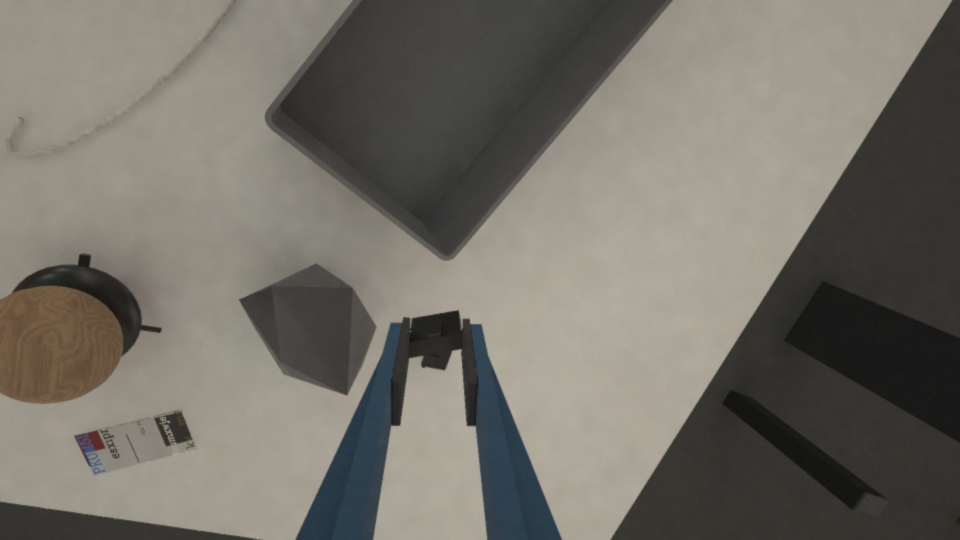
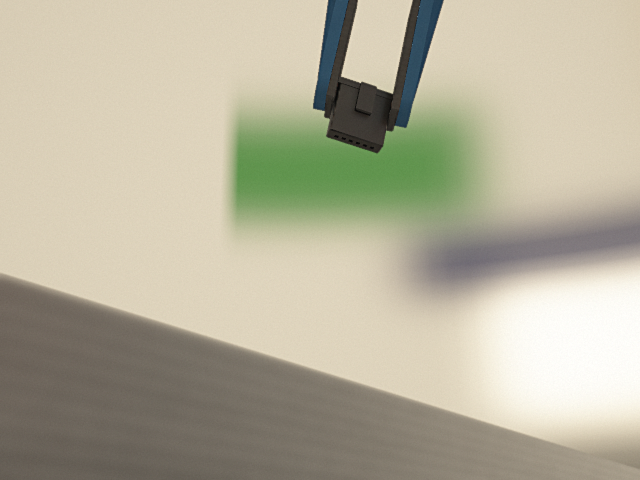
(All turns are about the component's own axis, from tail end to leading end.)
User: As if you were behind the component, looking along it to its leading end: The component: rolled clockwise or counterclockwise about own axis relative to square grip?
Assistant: counterclockwise

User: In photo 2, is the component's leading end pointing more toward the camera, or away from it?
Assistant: toward

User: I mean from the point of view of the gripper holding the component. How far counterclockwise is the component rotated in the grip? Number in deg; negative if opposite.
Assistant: 12
